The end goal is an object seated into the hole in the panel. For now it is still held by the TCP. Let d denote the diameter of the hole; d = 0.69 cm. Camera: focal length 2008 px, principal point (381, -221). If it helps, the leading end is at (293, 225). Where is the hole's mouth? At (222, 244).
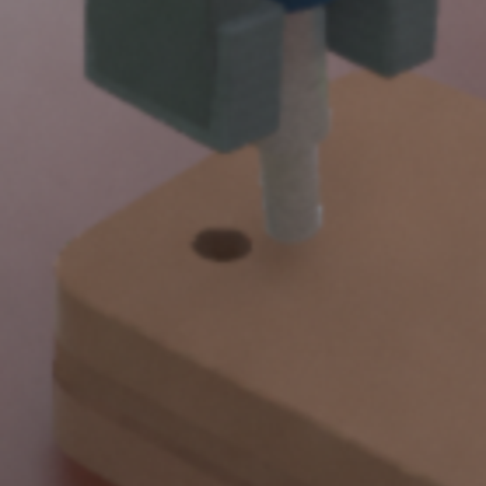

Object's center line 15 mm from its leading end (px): (286, 117)
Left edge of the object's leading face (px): (264, 226)
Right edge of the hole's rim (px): (251, 245)
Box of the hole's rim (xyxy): [192, 227, 251, 261]
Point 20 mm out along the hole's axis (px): (229, 90)
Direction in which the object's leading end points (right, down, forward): [0.03, 0.90, 0.44]
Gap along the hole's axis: 3 mm
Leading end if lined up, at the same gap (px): (223, 220)
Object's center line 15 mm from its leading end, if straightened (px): (300, 110)
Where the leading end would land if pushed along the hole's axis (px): (291, 249)
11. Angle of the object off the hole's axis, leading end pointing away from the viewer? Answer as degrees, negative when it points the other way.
6.1
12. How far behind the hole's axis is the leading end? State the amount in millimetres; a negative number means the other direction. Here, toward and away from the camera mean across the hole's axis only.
0
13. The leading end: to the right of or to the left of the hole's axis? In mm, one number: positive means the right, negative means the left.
8
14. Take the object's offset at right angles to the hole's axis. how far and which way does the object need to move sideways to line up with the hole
8 mm left
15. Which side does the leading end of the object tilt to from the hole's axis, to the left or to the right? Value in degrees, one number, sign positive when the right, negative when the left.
6.0
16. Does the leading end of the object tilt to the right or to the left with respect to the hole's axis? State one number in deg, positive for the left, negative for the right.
-6.0
